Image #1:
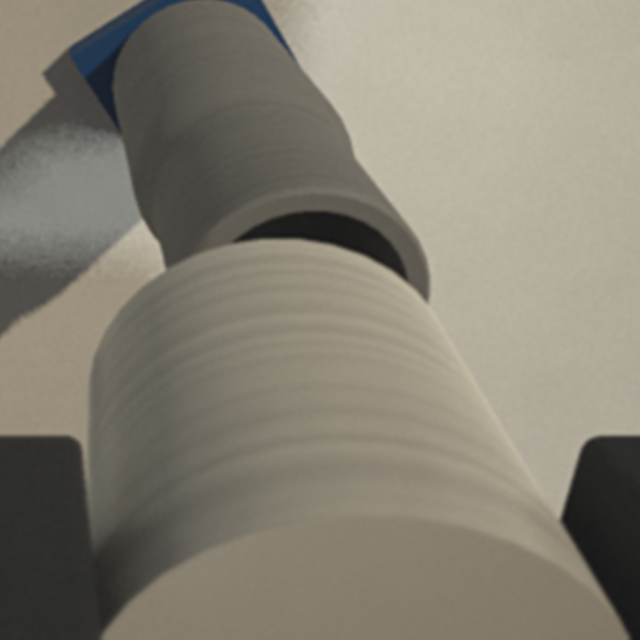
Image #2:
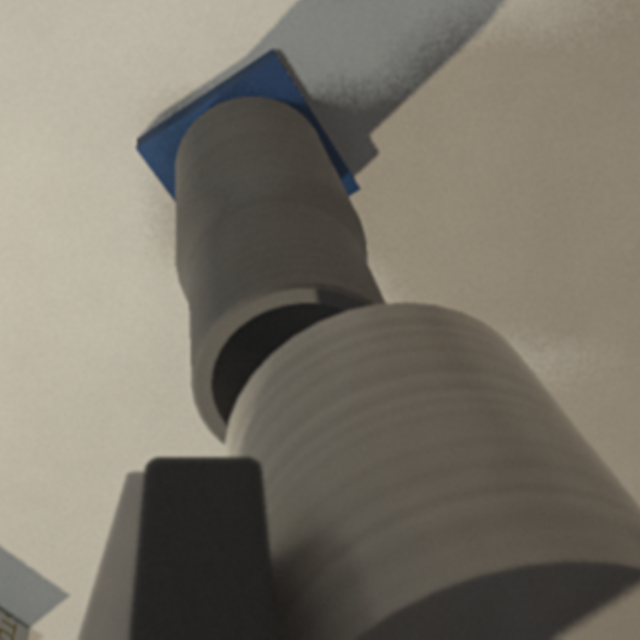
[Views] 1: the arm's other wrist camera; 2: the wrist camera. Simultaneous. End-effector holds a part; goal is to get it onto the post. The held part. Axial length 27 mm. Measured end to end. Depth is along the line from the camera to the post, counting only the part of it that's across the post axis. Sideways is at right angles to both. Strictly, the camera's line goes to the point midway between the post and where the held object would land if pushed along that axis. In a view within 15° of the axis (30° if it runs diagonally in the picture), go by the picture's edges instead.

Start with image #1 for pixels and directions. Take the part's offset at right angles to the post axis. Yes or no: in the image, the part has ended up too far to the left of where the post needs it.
Yes
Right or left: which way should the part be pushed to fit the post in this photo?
It should be pushed to the right.
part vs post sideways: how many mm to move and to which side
5 mm, right
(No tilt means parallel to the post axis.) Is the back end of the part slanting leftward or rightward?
It slants leftward.
